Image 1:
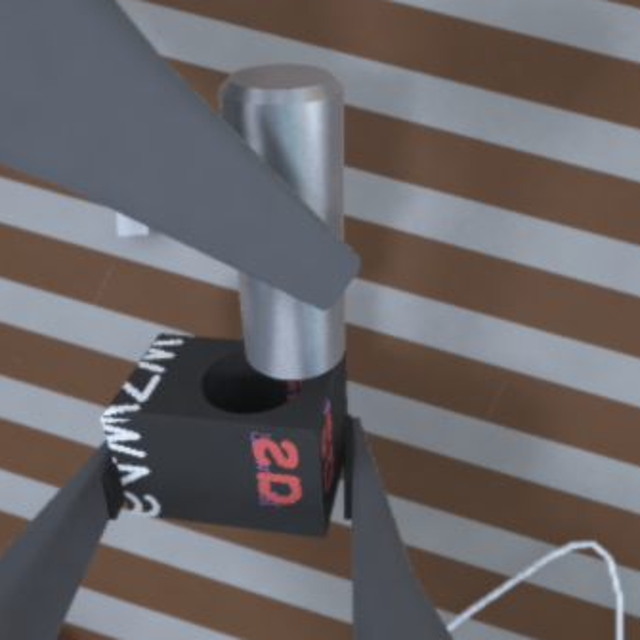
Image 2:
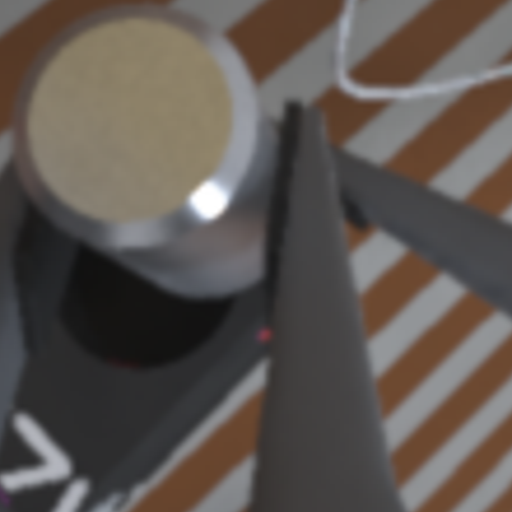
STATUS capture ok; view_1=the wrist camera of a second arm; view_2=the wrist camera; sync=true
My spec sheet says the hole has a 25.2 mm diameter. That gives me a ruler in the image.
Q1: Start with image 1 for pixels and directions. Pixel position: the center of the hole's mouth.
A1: (253, 379)
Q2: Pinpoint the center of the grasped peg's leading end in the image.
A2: (295, 355)
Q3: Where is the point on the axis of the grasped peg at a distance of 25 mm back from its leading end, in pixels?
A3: (290, 259)
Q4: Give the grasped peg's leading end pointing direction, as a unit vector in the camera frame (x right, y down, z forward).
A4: [0.00, 0.84, 0.54]
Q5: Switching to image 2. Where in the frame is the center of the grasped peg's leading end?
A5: (210, 206)
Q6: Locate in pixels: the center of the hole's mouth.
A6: (144, 268)
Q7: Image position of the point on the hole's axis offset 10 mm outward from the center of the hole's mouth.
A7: (131, 263)
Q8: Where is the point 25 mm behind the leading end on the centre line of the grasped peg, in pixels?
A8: (185, 178)
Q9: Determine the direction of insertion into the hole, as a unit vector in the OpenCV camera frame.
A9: [0.00, 0.31, 0.95]
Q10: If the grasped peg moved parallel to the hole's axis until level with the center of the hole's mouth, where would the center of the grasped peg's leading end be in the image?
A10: (220, 214)
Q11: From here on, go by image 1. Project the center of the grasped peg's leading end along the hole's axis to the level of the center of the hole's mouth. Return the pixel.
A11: (298, 388)
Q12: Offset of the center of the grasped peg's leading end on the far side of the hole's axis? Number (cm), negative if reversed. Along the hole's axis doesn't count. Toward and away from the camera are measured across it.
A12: -0.57
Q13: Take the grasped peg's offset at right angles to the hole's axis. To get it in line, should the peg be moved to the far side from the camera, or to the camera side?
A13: To the far side from the camera, 5.7 mm.
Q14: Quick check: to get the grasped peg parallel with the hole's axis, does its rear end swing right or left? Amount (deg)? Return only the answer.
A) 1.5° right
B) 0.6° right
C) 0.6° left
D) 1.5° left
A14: D
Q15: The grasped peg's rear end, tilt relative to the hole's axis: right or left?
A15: right
